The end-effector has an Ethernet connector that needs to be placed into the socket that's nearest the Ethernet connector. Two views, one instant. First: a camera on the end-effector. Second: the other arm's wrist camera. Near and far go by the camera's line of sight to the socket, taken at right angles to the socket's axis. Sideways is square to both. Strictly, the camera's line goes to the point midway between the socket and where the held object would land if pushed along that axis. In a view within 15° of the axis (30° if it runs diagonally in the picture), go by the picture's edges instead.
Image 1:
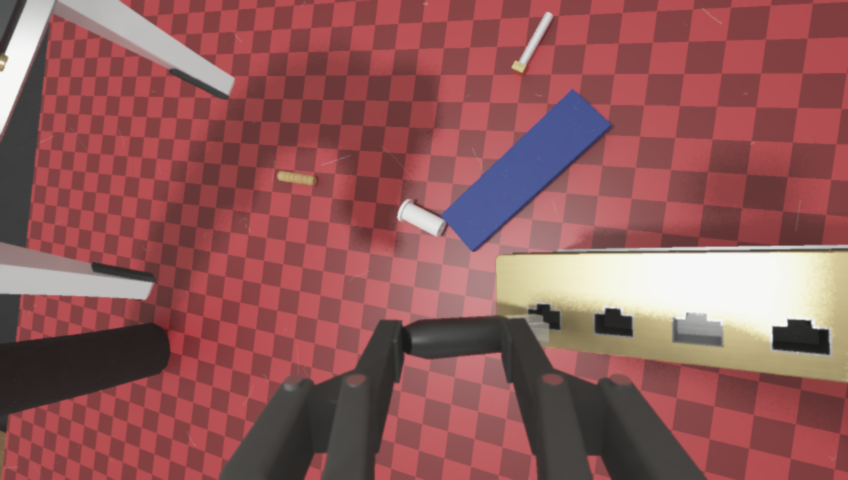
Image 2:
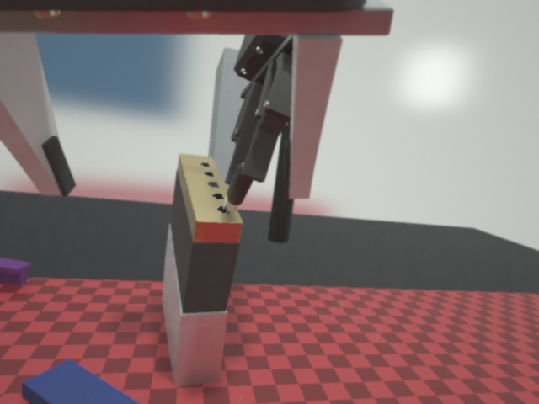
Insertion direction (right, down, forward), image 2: [-0.21, 0.89, 0.40]
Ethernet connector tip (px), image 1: [539, 330]
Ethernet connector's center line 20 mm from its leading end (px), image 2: [236, 193]
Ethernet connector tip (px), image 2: [230, 206]
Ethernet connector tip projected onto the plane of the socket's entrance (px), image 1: [542, 328]
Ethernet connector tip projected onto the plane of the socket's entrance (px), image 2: [229, 210]
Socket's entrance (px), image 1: [543, 319]
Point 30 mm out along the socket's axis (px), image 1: [511, 332]
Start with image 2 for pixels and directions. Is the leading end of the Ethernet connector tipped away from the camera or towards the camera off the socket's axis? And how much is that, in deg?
32° away
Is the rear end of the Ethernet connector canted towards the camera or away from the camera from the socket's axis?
Towards
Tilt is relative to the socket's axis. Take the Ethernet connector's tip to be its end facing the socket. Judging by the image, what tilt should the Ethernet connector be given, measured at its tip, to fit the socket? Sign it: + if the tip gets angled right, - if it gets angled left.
8°
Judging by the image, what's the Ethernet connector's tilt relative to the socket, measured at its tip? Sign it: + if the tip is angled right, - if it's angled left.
-8°
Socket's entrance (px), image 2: [224, 209]
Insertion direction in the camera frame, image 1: [0.57, 0.02, 0.82]
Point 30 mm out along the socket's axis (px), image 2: [231, 173]
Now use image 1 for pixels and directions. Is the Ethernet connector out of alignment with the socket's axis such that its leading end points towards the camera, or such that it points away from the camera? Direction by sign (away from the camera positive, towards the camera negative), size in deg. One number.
-29
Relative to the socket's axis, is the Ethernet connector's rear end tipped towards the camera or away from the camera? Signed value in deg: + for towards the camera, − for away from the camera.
-29
